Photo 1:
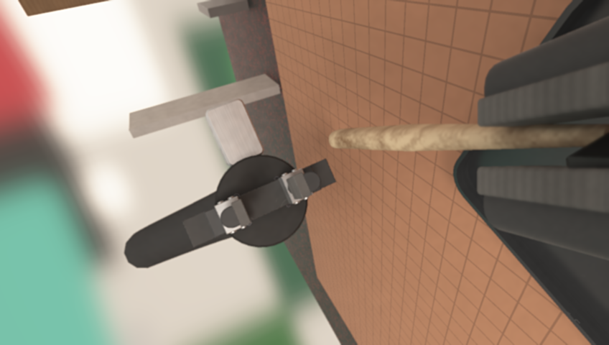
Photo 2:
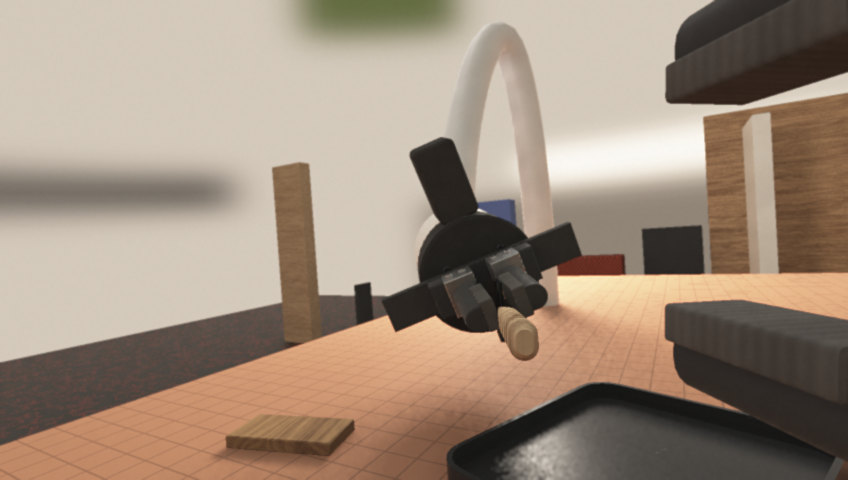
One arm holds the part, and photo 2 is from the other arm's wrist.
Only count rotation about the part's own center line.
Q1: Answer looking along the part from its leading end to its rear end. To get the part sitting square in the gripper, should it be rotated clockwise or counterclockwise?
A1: counterclockwise
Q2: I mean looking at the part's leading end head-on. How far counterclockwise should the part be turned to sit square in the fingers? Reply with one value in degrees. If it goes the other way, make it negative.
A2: 19
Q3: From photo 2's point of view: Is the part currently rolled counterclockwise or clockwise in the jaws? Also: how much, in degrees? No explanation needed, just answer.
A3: 19° clockwise
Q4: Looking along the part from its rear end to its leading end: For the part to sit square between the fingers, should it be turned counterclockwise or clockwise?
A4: clockwise
